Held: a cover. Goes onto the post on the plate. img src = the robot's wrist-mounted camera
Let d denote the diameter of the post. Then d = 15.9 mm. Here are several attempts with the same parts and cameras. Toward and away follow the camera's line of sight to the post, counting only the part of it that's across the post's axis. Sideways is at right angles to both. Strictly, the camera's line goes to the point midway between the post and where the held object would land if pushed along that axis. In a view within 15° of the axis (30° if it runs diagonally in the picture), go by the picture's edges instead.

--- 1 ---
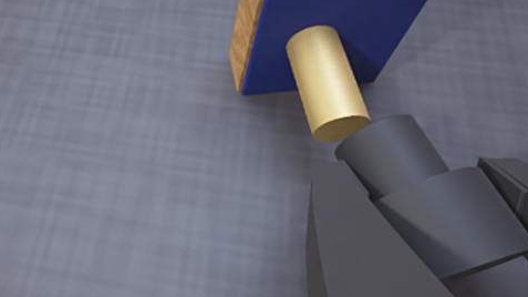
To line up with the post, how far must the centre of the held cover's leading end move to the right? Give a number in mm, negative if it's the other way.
-7

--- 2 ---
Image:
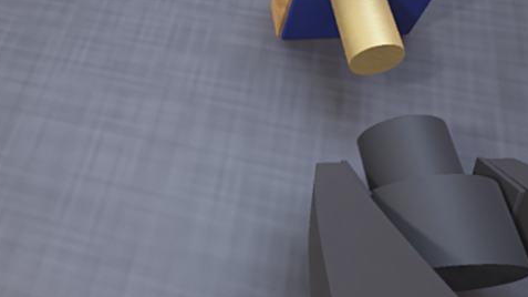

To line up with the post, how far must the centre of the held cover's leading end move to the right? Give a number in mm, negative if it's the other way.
0

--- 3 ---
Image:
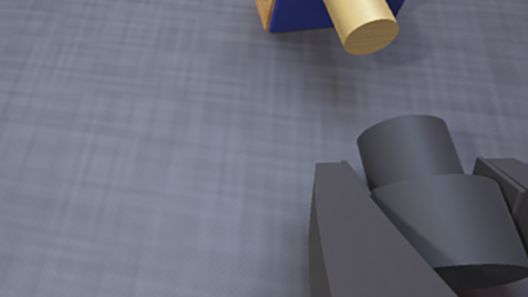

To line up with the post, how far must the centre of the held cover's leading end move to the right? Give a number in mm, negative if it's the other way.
4

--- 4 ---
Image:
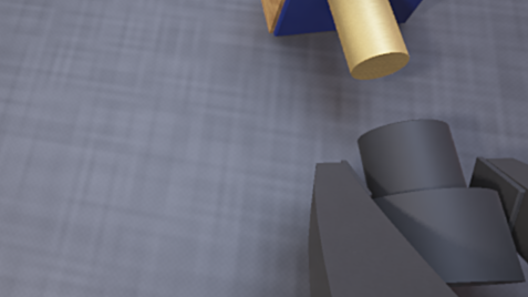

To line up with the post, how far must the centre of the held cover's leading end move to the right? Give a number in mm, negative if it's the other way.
0

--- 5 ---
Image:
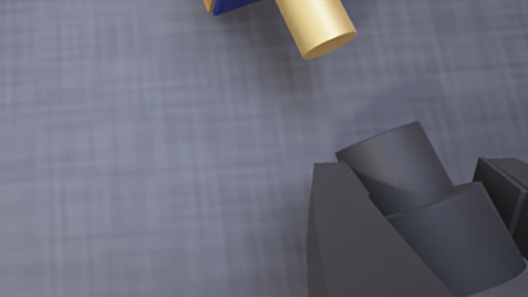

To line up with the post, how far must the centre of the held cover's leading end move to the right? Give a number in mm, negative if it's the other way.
0

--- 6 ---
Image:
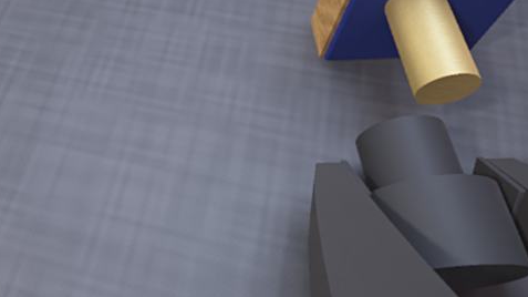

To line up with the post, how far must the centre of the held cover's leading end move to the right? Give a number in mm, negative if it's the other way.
15

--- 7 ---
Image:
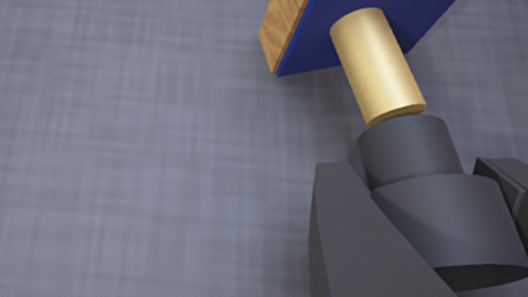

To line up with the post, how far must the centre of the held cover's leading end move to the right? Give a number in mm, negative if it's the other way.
1

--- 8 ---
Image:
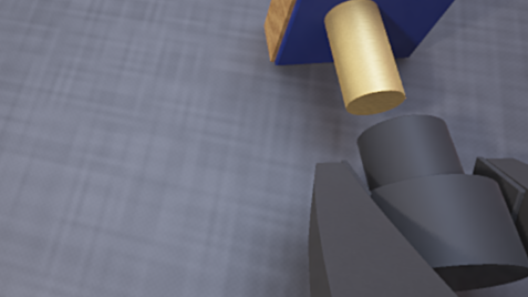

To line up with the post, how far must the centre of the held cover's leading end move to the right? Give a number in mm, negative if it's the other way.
-4
